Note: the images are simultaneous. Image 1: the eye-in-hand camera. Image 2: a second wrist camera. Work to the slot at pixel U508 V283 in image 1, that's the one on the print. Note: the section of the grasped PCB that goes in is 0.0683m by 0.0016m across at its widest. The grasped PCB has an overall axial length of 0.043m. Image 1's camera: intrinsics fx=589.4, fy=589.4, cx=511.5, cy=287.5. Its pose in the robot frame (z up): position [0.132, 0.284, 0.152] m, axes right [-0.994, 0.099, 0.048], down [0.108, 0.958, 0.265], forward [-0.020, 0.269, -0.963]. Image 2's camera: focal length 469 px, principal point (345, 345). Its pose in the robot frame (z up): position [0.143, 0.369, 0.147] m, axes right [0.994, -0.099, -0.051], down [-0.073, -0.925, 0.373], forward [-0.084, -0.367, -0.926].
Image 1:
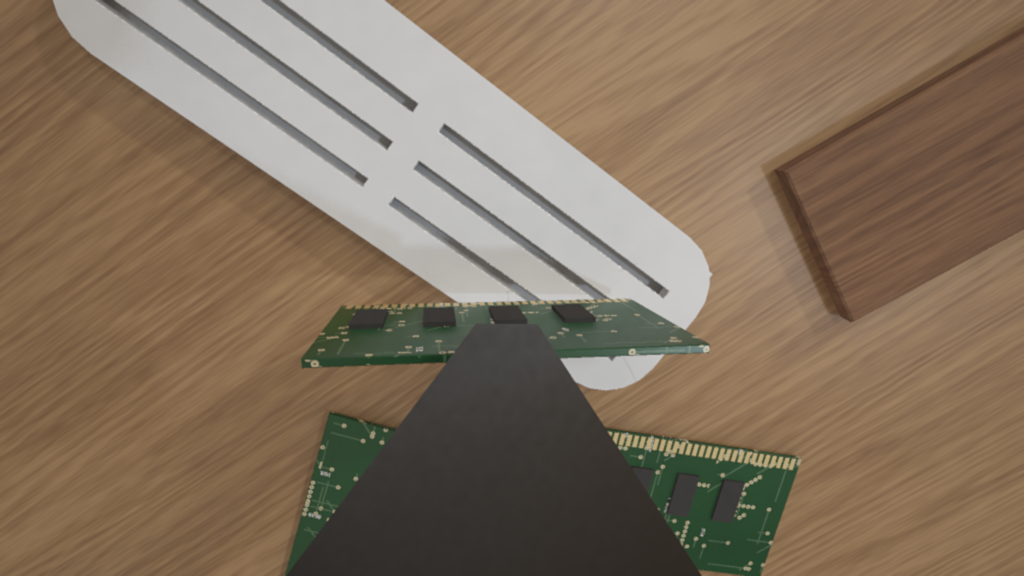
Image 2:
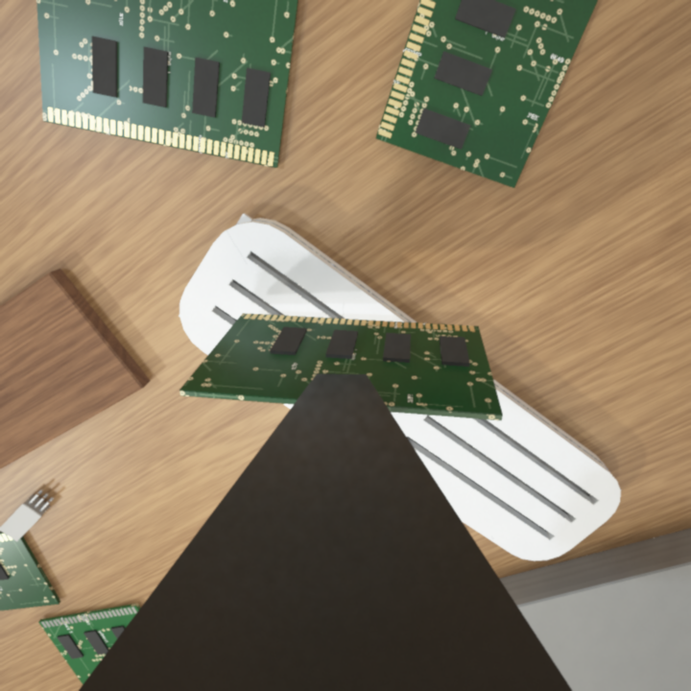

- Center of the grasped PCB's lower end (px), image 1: (490, 305)
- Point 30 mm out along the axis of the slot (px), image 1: (514, 321)
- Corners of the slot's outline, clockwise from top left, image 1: (395, 198), (616, 353), (610, 360), (390, 206)
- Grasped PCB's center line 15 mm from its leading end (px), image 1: (497, 319)
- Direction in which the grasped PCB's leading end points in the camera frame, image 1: [-0.13, -0.17, 0.98]
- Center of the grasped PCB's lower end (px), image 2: (357, 321)
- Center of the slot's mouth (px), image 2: (343, 321)
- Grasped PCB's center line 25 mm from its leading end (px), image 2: (345, 364)
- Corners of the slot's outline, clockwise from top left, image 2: (252, 252), (430, 379), (425, 385), (248, 258)
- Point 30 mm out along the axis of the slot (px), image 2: (336, 360)
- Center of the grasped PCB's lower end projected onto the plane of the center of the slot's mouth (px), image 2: (357, 312)
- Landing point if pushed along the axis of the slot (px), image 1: (489, 295)
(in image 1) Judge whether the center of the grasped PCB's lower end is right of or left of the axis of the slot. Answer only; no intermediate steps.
Left
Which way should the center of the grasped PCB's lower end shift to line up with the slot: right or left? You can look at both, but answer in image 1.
Right
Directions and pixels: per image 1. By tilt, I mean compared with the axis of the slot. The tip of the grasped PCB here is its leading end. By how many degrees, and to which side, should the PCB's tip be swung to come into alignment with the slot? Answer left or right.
5.2 degrees, right
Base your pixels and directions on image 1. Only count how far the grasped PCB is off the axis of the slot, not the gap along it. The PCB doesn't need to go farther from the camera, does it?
No, it doesn't.
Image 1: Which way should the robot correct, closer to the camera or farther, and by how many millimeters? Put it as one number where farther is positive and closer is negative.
-3 mm
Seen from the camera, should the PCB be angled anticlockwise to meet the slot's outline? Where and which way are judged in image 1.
No
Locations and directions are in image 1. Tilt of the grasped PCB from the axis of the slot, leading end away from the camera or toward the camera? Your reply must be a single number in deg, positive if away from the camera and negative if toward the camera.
+5.0
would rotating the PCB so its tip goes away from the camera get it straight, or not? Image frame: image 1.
no
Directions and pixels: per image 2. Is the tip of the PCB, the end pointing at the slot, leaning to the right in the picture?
Yes
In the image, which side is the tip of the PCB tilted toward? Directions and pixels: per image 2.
Right
